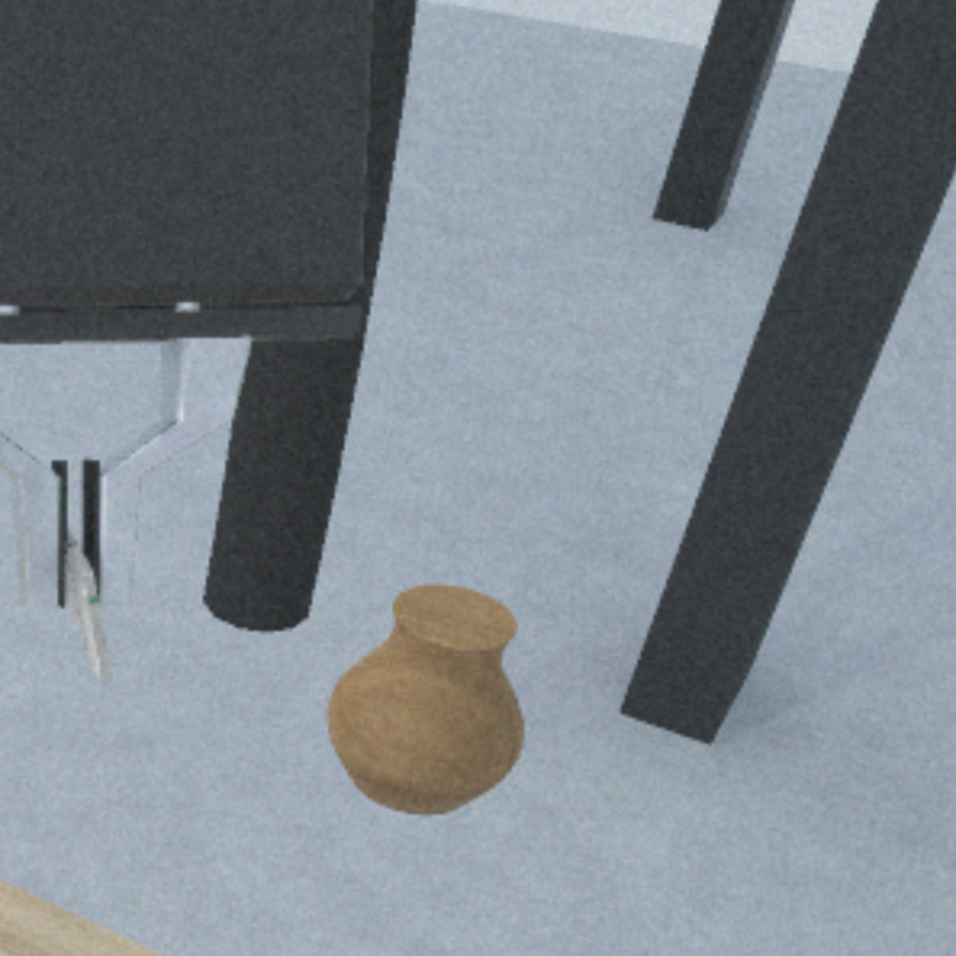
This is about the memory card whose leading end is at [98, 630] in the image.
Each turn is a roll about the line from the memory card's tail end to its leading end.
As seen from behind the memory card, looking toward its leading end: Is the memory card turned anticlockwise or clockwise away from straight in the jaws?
Clockwise

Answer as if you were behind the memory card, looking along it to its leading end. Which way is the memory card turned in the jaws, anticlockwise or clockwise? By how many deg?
Clockwise, 14 deg
